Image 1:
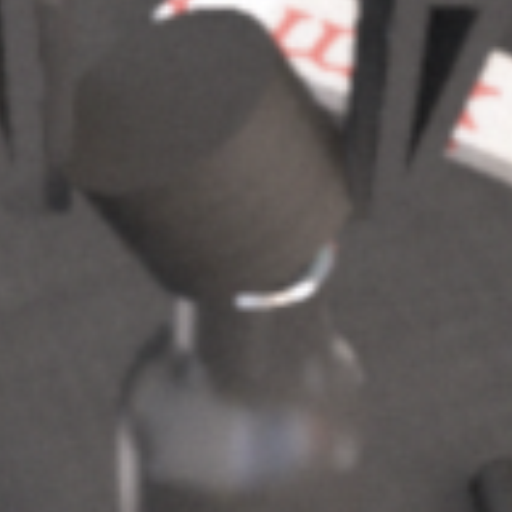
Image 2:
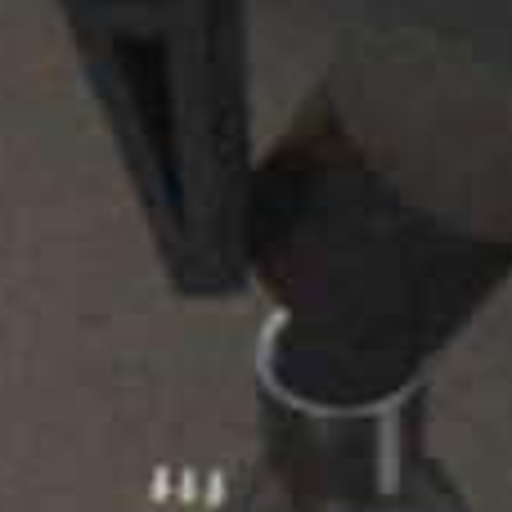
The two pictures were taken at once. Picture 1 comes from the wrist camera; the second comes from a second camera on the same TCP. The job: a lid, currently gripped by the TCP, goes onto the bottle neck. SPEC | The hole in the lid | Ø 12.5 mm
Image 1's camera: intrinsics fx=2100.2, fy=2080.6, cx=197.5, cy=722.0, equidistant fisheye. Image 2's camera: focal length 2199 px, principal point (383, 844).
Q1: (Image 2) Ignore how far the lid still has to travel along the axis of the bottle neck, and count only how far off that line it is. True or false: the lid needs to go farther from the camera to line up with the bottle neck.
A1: False
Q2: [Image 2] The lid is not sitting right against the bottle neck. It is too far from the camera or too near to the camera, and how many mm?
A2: Too far from the camera, by 2.2 mm.
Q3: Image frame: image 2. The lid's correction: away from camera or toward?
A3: Toward the camera.
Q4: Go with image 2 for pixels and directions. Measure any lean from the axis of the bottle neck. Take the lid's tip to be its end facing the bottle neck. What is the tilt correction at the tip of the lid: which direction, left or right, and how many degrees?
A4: Right, 29.2°
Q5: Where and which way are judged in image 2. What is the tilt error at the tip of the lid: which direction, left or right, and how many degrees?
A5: Left, 29.2°
